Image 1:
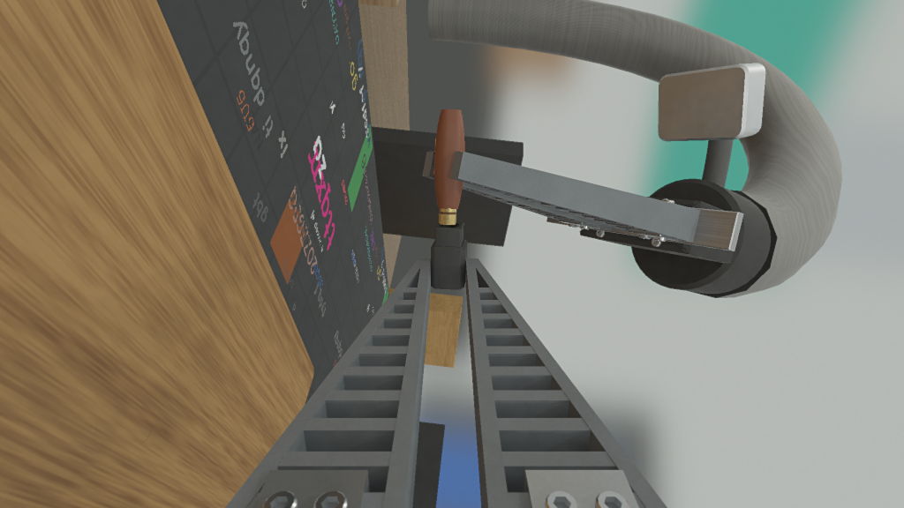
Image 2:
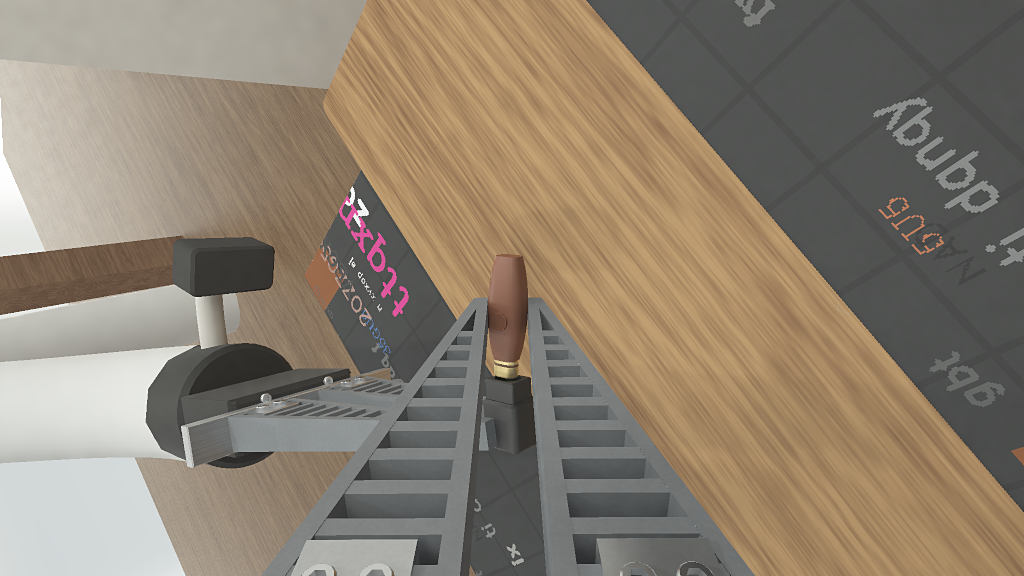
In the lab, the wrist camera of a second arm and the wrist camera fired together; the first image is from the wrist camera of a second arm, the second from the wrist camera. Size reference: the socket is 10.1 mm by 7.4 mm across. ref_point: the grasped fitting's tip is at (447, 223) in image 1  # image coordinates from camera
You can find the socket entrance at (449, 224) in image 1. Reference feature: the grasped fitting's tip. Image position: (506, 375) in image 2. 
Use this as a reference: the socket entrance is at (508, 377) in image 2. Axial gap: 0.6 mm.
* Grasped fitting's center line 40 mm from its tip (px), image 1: (450, 116)
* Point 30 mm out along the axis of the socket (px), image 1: (450, 145)
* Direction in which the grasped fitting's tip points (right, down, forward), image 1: [-0.03, 0.99, 0.16]
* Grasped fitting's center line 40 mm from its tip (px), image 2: (509, 261)
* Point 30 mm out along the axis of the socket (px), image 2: (503, 291)
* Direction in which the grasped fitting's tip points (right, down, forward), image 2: [-0.03, 0.98, 0.19]
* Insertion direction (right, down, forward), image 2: [0.06, 0.99, 0.11]
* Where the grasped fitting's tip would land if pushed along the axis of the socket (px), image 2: (506, 376)
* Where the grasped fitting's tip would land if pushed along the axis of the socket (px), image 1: (447, 225)
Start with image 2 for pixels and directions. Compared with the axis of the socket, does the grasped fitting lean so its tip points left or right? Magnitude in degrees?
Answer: Left, 5°
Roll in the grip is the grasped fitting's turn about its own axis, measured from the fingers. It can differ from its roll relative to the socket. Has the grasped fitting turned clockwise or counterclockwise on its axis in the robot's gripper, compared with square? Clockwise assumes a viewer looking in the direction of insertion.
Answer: Clockwise
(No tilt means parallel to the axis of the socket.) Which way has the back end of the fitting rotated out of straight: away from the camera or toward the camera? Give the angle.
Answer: Toward the camera, 5°
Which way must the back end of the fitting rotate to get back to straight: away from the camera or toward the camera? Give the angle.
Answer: Away from the camera, 5°
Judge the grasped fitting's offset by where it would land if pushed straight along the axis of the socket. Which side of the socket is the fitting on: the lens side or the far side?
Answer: the far side
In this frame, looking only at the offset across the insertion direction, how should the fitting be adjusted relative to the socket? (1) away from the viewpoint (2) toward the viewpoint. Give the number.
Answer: 2
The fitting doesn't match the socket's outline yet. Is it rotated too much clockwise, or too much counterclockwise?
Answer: It's rotated too much counterclockwise.
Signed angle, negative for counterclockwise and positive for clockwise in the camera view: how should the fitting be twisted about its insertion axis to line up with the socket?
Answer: 11°
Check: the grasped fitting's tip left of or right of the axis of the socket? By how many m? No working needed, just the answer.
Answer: Left, 0.0006 m
